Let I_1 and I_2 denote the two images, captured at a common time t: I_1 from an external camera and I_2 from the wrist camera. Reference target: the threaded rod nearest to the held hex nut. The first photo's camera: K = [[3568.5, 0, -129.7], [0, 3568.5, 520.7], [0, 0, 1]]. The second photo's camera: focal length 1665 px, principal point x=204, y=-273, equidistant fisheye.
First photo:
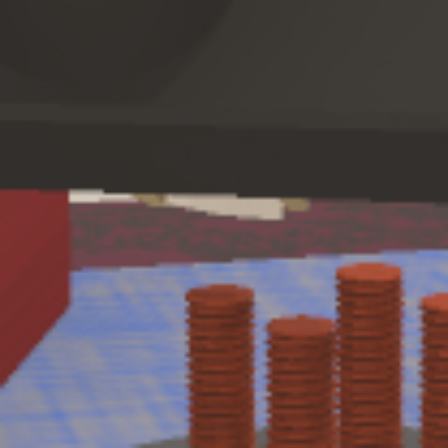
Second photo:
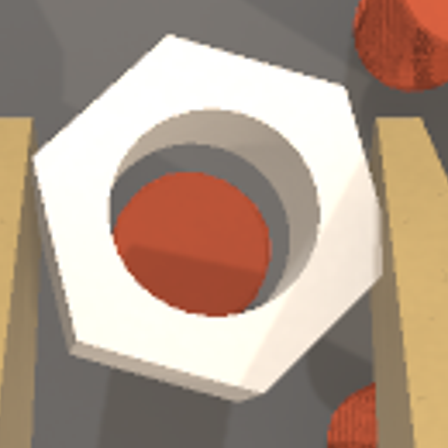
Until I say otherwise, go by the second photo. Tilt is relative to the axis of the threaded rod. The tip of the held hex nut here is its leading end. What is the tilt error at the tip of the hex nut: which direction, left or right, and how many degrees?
Left, 7°
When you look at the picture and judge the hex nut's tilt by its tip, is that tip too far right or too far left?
The tip is too far left.
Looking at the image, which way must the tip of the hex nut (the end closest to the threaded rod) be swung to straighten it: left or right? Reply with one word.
right
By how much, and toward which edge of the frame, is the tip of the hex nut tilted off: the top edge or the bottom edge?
9° toward the bottom edge
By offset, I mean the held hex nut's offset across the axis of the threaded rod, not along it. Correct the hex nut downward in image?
Yes
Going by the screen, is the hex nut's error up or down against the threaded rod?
The error is up on the screen.
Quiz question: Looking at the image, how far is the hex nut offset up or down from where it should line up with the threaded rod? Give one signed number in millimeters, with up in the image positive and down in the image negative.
+1 mm
